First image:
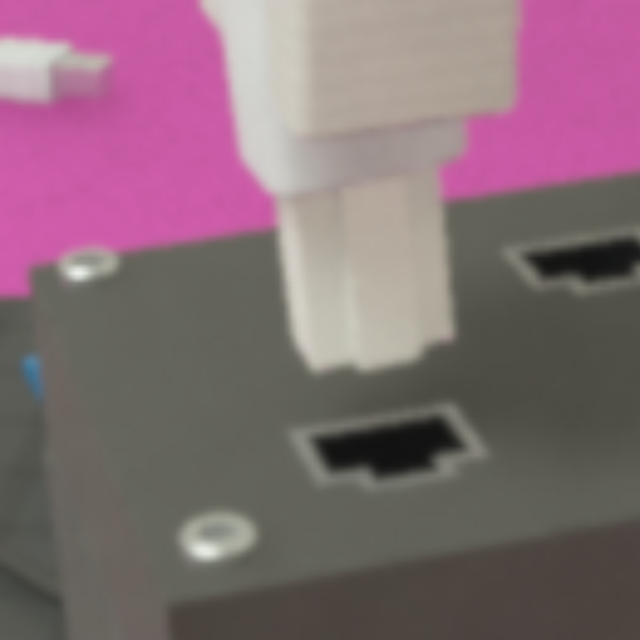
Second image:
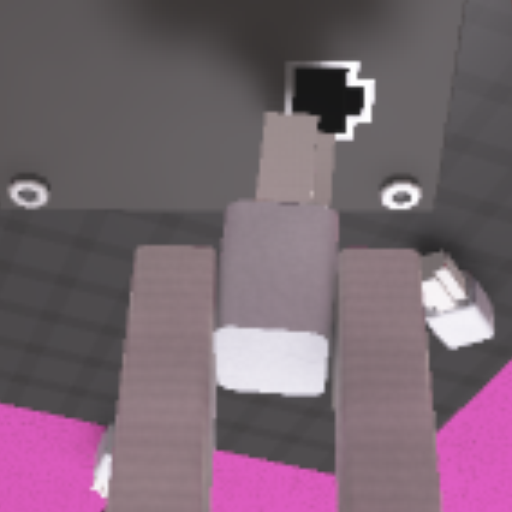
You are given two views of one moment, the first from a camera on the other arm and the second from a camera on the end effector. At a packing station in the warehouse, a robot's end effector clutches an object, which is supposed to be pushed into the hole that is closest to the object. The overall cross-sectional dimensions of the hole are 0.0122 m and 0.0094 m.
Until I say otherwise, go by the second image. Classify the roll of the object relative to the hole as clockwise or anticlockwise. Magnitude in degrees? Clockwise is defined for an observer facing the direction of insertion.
Clockwise, 1 deg
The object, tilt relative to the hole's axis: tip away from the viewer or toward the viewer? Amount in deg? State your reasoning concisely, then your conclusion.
If it were straight, the object would be seen about 46° from end-on
It's seen about 51° from end-on
Its back end leans 51 - 46 = 5° away from the viewer, so its tip points toward the viewer
=> Toward, 5 deg
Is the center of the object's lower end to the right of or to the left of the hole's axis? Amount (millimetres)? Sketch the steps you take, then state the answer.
Tip at (291, 141), hole at (320, 101)
Gap along the axis ≈ 7.4 mm
Pushed straight in, it lands at (291, 101)
Its miss has a component of 28.3 px to the left
Scale that way ≈ 7.54 px/mm
Offset = 28.3 / 7.54 = 3.8 mm
=> Left, 3.8 mm
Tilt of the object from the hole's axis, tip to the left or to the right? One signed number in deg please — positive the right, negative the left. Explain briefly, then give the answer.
Tip at (291, 141)
30 mm back along its center line: (272, 346)
If it were straight, that would be at (290, 335)
The difference has a component of 18.8 px to the left
At about 8.9 px/mm, that's 18.8 / 8.9 = 2.1 mm
Its back end leans asin(2.1 / 30) = 4° that way, so its tip points to the right
=> 4
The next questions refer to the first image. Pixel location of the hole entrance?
(387, 444)
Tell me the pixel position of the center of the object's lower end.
(373, 341)
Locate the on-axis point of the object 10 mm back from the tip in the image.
(359, 221)
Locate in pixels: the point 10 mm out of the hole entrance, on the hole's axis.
(386, 330)
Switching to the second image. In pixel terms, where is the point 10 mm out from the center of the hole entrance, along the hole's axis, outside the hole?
(321, 156)
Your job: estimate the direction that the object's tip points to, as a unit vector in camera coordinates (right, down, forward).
[0.09, -0.80, 0.60]
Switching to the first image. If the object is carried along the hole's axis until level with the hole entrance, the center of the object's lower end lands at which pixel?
(374, 423)
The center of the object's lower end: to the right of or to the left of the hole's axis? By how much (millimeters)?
Left, 1.1 mm
